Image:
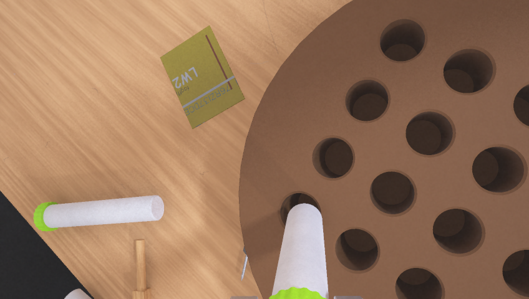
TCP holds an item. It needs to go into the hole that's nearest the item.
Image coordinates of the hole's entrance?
(299, 213)
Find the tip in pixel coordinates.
(304, 219)
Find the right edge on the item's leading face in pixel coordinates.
(320, 219)
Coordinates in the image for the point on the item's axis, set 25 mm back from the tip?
(303, 234)
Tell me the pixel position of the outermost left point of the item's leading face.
(288, 220)
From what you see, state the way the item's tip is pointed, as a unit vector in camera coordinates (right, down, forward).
[0.12, -0.14, 0.98]
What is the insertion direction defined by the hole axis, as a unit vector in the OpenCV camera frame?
[0.30, 0.03, 0.95]
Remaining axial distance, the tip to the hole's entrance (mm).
Unclear when looking along the axis: probably 0 to 24 mm. A side view would settle it.
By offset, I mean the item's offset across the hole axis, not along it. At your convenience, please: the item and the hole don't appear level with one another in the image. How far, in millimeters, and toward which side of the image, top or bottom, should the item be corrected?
Toward the top, 3 mm
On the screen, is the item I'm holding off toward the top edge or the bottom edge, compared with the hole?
bottom
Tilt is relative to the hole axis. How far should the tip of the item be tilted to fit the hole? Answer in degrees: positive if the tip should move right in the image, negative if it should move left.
+10.5°
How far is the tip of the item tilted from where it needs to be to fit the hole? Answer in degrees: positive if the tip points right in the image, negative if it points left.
-10.5°
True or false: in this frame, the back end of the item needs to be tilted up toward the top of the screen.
True
